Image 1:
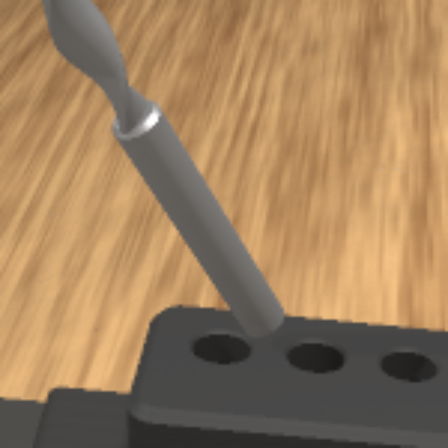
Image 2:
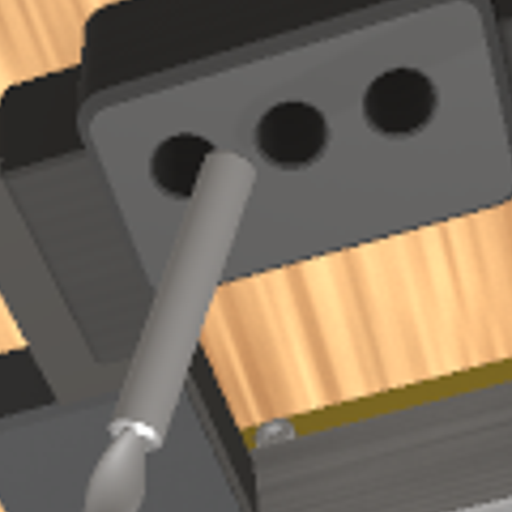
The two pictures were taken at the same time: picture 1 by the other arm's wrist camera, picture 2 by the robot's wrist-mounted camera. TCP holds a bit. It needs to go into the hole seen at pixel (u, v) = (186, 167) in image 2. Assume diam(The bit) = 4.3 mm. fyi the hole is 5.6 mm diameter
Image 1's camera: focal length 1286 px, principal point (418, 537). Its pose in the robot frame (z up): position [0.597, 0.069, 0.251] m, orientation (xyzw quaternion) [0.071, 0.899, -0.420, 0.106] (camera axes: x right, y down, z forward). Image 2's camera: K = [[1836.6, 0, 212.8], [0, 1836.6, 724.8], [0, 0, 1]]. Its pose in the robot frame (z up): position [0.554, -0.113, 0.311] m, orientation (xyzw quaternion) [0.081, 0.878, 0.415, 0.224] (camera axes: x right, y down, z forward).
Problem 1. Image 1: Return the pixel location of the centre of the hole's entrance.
(221, 346)
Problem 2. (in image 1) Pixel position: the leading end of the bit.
(265, 322)
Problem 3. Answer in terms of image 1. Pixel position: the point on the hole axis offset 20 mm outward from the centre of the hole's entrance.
(227, 146)
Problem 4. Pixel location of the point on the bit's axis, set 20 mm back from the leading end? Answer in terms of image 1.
(167, 169)
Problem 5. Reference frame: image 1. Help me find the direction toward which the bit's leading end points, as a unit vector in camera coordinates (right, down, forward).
[0.31, 0.50, 0.81]
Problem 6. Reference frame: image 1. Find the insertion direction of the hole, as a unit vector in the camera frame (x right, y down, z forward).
[-0.12, 0.77, 0.63]
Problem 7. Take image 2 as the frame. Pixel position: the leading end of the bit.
(231, 163)
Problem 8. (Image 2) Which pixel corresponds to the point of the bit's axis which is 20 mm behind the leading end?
(156, 375)
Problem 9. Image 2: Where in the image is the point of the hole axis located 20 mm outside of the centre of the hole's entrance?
(188, 306)
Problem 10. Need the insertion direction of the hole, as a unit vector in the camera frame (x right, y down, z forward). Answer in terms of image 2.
[-0.02, -0.73, 0.68]
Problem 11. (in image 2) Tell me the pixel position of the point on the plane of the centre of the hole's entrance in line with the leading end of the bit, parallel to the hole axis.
(230, 146)
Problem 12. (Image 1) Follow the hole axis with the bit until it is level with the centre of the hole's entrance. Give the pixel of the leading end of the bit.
(264, 346)
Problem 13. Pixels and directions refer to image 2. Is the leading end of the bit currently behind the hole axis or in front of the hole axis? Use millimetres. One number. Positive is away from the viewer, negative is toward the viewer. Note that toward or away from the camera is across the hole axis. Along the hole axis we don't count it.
-1.8
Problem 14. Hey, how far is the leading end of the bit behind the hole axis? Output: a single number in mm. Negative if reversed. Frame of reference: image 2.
-1.8
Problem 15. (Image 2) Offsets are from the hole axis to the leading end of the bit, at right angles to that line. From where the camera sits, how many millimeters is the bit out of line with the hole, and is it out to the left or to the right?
3.7 mm, to the right
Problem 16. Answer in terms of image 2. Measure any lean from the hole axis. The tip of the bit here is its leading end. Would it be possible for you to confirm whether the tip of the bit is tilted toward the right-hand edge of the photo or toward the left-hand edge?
It is tilted toward the right-hand edge.
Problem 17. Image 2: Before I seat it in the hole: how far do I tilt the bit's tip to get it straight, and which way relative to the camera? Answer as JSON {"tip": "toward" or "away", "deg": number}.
{"tip": "away", "deg": 25}
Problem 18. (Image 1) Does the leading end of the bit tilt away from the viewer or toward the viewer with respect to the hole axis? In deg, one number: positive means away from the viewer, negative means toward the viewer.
18
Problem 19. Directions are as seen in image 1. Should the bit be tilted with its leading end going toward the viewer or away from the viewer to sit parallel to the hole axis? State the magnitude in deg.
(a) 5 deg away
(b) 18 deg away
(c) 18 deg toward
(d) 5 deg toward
c
